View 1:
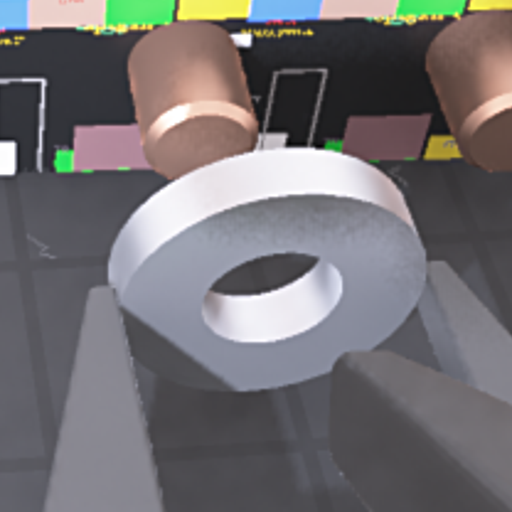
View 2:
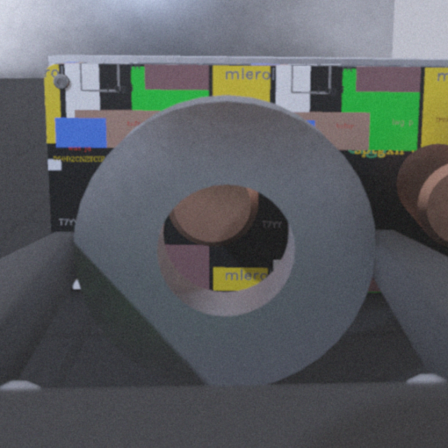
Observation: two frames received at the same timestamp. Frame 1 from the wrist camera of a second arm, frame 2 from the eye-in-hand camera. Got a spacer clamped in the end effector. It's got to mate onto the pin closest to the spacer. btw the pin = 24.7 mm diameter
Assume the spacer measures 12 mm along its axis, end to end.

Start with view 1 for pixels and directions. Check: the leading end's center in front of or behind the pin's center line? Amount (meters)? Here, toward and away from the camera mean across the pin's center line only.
in front, 0.0012 m
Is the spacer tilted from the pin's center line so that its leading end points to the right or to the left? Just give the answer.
left
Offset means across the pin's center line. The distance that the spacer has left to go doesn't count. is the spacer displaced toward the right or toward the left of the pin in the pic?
toward the right
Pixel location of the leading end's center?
(257, 253)
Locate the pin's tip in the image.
(202, 149)
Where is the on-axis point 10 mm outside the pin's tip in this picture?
(210, 183)
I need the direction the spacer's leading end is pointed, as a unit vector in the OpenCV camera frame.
[-0.09, -0.69, 0.72]
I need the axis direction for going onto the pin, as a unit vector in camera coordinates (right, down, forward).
[-0.04, -0.69, 0.72]
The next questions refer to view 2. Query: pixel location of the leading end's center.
(226, 232)
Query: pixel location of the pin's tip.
(211, 204)
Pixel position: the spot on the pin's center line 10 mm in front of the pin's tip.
(208, 215)
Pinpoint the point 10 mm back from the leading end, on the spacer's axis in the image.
(226, 248)
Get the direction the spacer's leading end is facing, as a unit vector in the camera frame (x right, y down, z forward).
[-0.04, -0.16, 0.99]
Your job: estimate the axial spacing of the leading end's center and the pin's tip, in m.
0.0315 m
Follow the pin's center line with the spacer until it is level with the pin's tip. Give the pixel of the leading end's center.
(232, 194)
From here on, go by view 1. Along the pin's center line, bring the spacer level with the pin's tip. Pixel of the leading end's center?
(229, 139)
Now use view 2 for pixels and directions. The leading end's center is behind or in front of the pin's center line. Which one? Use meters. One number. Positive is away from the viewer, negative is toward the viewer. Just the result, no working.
-0.0038
